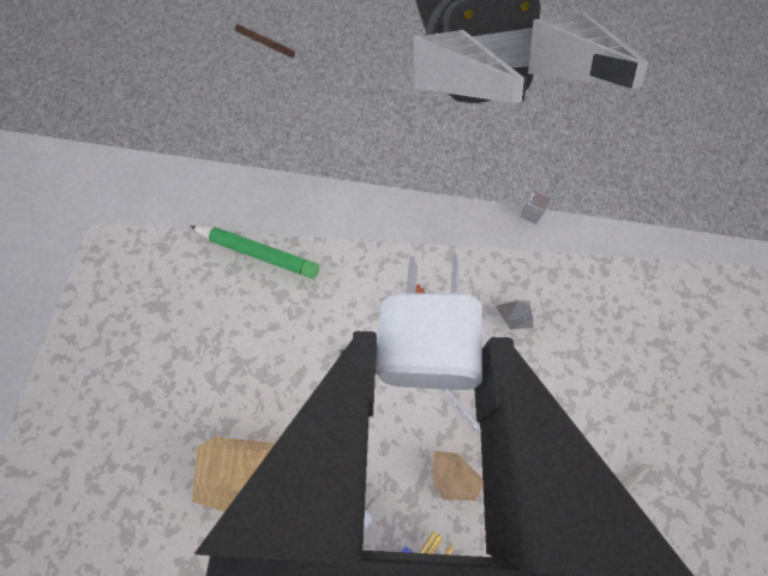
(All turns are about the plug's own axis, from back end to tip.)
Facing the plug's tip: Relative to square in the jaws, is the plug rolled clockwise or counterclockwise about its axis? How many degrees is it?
Clockwise, 15.2 degrees
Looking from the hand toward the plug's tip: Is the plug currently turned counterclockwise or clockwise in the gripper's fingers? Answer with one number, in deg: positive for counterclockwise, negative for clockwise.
15.2
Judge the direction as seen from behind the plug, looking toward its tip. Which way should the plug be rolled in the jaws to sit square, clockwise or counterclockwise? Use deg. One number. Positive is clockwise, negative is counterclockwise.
15.2
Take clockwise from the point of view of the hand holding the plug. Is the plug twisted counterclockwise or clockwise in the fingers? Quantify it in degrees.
Counterclockwise, 15.2 degrees
